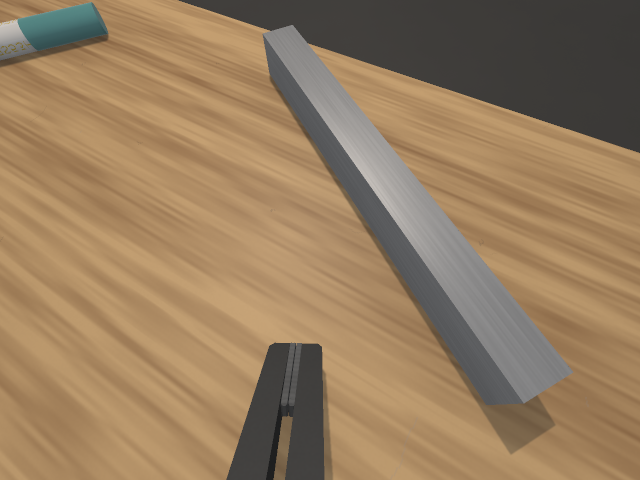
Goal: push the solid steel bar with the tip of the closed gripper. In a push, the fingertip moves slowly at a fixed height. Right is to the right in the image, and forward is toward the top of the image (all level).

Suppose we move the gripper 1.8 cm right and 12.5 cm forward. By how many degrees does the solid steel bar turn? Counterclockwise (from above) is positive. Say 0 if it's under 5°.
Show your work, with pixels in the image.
The push goes from (296, 348) to (340, 84).
In the image, it goes mostly up.
The center of mass is at (365, 167). Projected to the push's height, it's at (364, 171).
The push's line passes left of the center of mass.
Pushing up, left of the center of mass, turns it clockwise.
Answer: -15

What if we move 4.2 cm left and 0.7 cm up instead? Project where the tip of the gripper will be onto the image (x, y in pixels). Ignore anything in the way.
(149, 344)

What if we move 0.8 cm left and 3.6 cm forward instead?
(279, 244)
